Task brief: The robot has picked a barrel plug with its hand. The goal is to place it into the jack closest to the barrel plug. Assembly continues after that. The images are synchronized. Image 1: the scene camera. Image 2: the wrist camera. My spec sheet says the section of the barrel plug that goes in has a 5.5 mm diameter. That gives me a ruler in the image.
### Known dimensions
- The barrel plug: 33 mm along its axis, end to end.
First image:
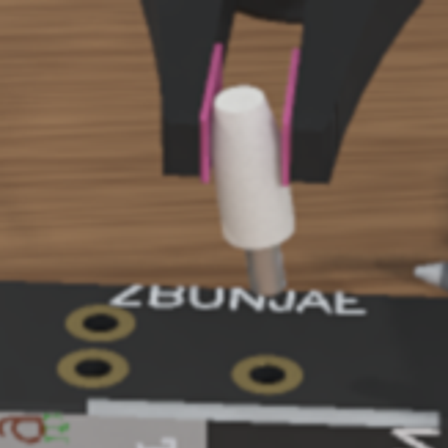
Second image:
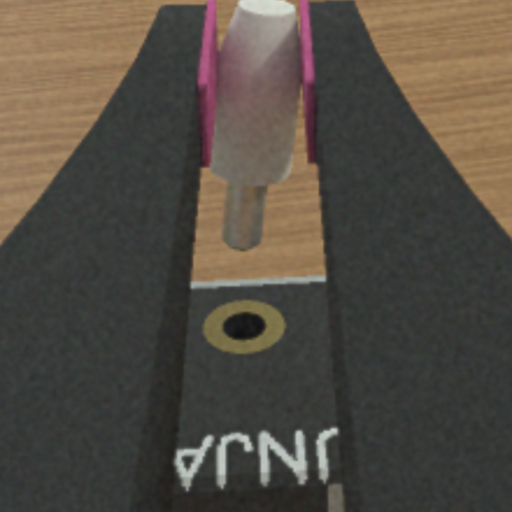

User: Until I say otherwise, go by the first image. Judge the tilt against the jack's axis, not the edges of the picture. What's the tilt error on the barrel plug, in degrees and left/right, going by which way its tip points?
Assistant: 8° right

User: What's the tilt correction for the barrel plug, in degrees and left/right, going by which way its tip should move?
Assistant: 8° left

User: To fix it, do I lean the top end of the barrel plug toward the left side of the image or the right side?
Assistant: Right side

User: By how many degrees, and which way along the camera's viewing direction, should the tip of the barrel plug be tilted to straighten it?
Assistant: 4° toward the camera

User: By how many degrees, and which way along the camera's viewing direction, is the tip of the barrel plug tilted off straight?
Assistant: 4° away from the camera

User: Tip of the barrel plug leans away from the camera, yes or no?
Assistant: Yes

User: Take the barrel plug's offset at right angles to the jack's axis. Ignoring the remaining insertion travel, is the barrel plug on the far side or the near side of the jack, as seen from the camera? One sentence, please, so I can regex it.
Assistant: It is on the far side.
